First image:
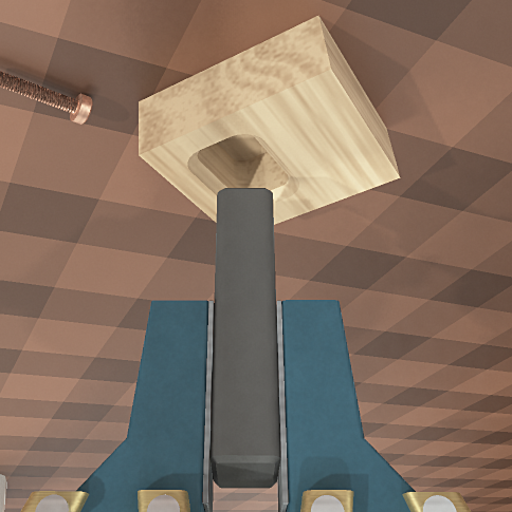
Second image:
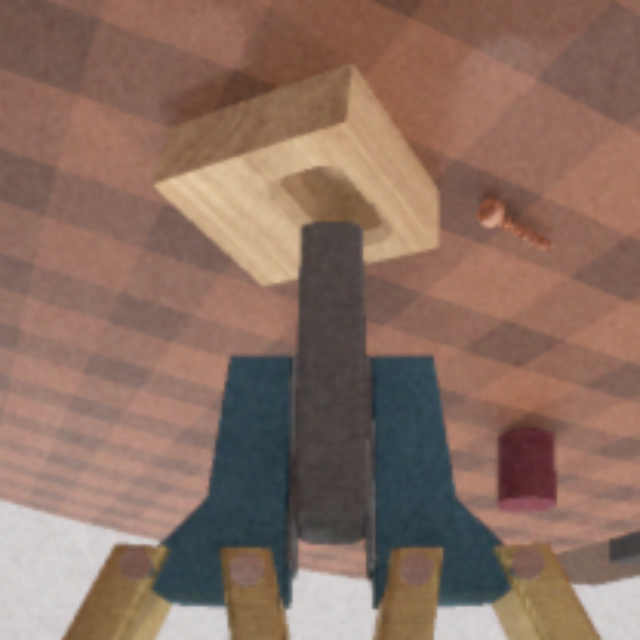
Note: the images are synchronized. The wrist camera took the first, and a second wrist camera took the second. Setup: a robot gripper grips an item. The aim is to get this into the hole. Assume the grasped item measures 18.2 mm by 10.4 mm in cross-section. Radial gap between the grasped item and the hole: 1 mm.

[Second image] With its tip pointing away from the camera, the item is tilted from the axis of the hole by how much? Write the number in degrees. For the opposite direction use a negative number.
1
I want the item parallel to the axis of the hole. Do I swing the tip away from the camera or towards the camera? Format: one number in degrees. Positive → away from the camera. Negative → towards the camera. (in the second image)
-1
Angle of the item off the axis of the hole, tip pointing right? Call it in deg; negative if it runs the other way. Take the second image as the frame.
-5
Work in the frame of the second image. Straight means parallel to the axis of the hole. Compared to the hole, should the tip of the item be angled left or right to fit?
Right.
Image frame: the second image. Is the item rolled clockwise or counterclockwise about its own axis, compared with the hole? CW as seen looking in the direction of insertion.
clockwise
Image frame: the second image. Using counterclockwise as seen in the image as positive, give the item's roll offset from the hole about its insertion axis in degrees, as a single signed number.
-29
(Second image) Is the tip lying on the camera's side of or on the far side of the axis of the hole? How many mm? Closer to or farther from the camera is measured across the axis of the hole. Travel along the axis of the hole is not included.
0 mm
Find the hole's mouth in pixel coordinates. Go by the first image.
(245, 175)
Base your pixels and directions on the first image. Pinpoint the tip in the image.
(245, 212)
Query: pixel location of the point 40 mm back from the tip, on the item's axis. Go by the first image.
(245, 417)
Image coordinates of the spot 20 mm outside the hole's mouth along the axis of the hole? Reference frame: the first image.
(255, 261)
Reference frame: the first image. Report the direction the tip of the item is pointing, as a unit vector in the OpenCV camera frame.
[0.00, -0.82, 0.57]
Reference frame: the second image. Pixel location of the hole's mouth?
(331, 212)
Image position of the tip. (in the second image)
(331, 250)
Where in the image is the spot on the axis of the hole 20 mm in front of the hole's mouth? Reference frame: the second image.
(320, 307)
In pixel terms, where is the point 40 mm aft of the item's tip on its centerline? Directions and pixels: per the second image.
(331, 472)
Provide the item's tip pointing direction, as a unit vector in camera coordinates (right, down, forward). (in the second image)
[0.00, -0.82, 0.57]
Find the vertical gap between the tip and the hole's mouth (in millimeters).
9 mm
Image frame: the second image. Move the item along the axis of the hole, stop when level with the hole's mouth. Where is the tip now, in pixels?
(335, 210)
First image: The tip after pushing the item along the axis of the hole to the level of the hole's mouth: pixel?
(241, 177)
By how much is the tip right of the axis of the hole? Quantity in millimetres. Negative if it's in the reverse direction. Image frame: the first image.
-1
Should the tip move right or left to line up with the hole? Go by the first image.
right
